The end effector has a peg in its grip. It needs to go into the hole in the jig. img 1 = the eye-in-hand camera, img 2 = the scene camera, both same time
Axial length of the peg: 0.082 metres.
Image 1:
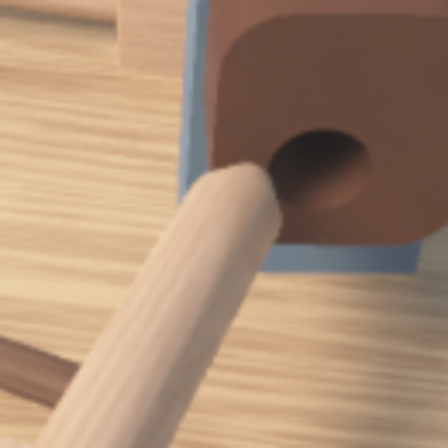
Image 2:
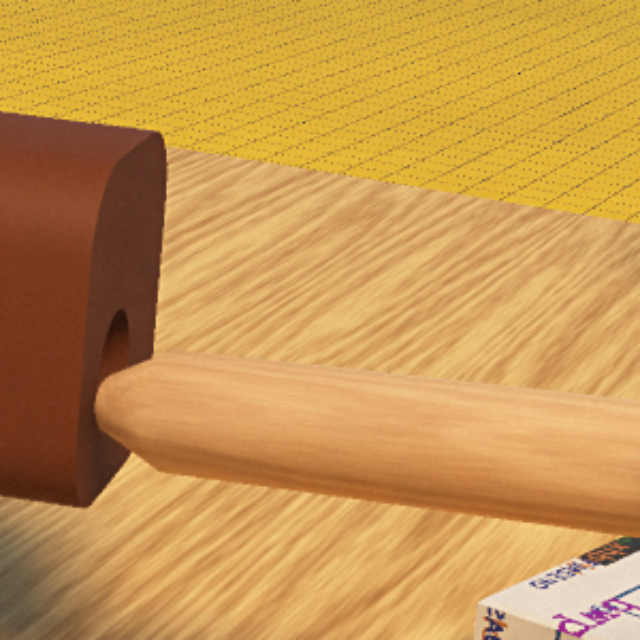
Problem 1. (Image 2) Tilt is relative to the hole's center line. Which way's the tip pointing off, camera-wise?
Away from the camera.

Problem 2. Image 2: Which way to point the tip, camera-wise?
Toward the camera.

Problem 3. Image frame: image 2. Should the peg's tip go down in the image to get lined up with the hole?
No

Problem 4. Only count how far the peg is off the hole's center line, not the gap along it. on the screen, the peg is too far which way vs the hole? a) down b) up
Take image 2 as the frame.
a

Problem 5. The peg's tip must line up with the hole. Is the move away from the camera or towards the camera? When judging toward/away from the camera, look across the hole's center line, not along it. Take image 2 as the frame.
Away

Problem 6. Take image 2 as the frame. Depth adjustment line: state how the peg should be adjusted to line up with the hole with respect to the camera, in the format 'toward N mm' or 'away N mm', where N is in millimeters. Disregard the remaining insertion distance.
away 8 mm

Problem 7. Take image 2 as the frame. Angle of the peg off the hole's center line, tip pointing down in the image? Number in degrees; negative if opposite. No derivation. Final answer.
1
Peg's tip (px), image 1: (249, 183)
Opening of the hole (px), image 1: (319, 170)
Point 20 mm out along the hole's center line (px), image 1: (335, 286)
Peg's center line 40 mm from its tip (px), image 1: (137, 383)
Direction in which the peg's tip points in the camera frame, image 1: [0.34, -0.59, 0.73]
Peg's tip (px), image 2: (111, 403)
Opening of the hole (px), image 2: (112, 372)
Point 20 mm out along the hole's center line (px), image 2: (315, 400)
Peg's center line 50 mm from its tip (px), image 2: (601, 464)
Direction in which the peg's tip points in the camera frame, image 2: [-0.86, -0.05, 0.51]
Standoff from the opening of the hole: 2 mm
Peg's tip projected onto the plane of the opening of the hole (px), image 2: (90, 400)
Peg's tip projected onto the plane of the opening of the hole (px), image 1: (248, 172)
